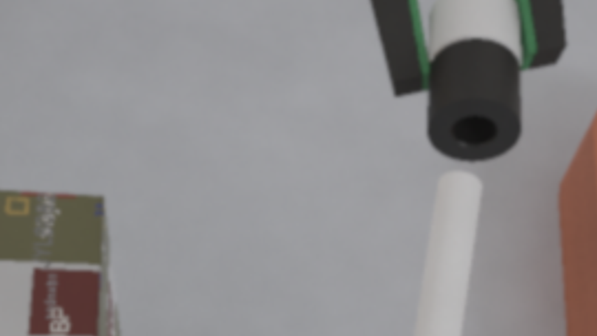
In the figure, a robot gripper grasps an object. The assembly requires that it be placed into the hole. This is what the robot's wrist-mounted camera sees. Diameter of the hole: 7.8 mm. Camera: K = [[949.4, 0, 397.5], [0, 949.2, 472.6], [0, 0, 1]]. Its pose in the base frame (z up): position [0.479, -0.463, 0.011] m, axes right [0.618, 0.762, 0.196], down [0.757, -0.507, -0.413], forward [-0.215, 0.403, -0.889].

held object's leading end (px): [460, 184]
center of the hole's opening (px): [474, 131]
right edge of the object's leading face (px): [481, 186]
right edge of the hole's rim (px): [496, 131]
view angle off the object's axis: 55°
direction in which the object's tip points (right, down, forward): [0.15, -0.94, 0.30]

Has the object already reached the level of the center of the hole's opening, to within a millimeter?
no
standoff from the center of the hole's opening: 0.0112 m
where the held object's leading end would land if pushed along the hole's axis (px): [460, 131]
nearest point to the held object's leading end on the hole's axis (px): [474, 184]

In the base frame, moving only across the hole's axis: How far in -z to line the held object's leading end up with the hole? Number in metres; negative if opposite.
-0.0005

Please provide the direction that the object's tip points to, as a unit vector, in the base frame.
[-0.69, 0.71, 0.15]

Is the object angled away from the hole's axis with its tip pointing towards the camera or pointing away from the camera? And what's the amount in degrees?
1° towards

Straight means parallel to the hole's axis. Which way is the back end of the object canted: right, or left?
It's canted left.

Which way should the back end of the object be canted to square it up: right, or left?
It should be canted right.

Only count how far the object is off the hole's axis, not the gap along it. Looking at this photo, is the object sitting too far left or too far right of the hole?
It's sitting too far left.

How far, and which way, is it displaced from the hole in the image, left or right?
2.4 mm left

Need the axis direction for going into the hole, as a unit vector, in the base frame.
[-0.77, 0.63, 0.10]
